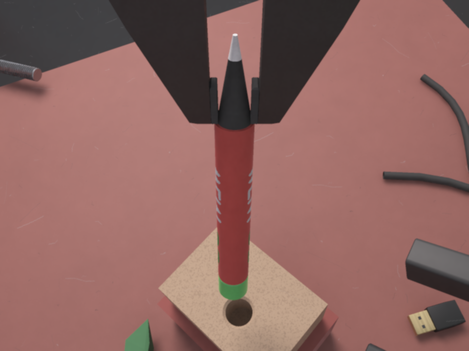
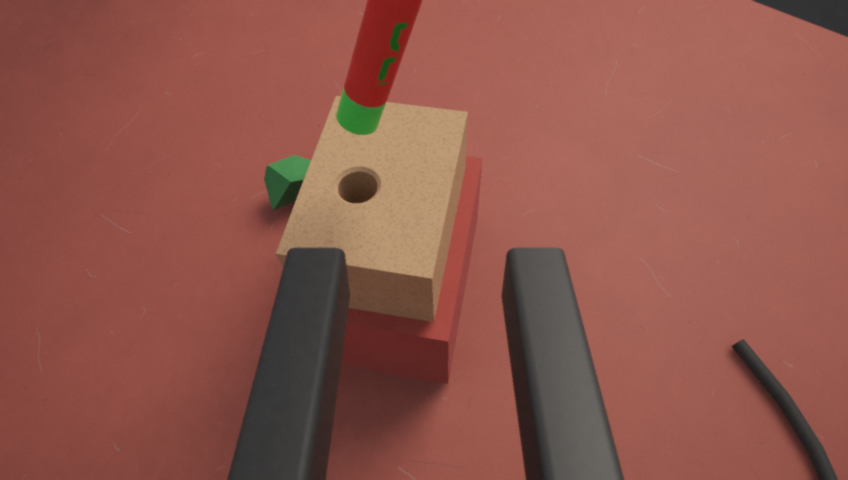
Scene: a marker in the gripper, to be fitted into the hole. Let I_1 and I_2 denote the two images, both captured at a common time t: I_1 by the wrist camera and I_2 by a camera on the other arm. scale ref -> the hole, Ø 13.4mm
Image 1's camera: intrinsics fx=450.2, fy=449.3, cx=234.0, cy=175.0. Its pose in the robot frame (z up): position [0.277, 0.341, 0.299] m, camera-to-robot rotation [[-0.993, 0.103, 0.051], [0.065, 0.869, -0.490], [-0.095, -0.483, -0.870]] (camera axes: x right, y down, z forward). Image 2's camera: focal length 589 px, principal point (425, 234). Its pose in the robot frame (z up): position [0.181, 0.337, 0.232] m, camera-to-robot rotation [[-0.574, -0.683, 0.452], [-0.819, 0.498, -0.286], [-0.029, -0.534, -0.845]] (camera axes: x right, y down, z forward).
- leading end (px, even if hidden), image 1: (233, 288)
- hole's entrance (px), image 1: (238, 311)
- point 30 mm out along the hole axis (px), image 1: (232, 296)
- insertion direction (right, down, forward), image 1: [0.09, 0.48, 0.87]
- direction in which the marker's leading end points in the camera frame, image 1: [-0.01, 0.76, 0.65]
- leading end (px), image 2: (356, 122)
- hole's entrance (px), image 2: (357, 185)
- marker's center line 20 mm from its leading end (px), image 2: (373, 67)
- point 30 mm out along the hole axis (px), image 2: (343, 121)
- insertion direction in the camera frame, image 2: [0.03, 0.53, 0.84]
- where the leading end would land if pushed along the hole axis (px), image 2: (367, 180)
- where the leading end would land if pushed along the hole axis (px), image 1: (238, 303)
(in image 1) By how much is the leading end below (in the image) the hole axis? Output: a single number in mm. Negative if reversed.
-3.8
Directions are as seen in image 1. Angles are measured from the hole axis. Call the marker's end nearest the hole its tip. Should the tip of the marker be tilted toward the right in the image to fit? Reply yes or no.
yes
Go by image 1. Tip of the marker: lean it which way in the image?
Right
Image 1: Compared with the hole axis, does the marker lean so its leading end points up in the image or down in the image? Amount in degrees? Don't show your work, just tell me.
down, 20°
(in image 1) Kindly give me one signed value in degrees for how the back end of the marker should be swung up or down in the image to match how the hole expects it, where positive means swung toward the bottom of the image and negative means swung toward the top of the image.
+20°
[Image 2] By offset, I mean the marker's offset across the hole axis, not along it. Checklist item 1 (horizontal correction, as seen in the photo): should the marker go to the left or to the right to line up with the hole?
Left
